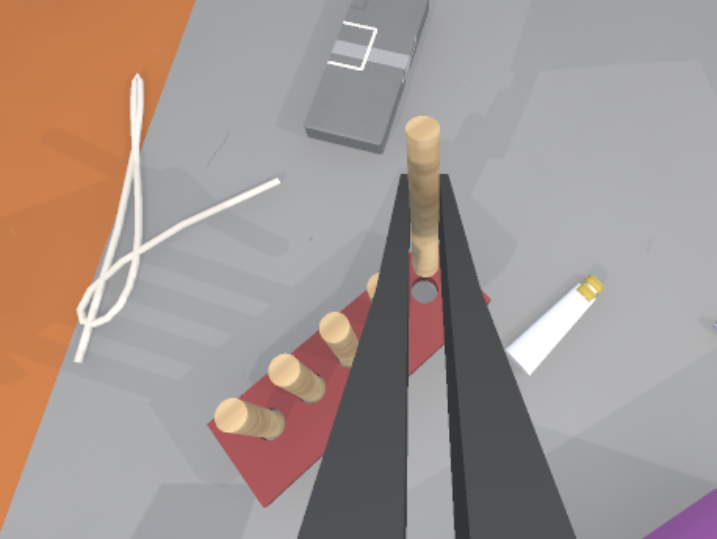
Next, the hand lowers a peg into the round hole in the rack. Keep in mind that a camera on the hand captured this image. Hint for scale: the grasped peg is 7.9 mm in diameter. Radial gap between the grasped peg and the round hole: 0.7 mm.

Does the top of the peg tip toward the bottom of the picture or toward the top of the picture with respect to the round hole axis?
up

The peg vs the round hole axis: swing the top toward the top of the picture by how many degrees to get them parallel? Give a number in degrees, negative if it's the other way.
-13

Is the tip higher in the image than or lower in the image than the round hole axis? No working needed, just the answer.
higher

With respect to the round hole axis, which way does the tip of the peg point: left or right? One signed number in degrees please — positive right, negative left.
1
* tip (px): (425, 265)
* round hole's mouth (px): (424, 289)
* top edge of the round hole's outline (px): (424, 276)
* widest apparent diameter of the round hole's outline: 27 px
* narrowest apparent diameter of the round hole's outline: 27 px
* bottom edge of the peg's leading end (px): (425, 277)
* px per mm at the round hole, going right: 3.0
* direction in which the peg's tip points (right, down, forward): [0.02, 0.62, 0.78]
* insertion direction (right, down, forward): [0.00, 0.42, 0.91]

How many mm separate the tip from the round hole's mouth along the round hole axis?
Can't tell exactly from nearly end-on: roughly 15 to 37 mm. A look from the side would settle it.
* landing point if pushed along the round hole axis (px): (424, 283)
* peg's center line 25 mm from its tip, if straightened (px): (427, 239)
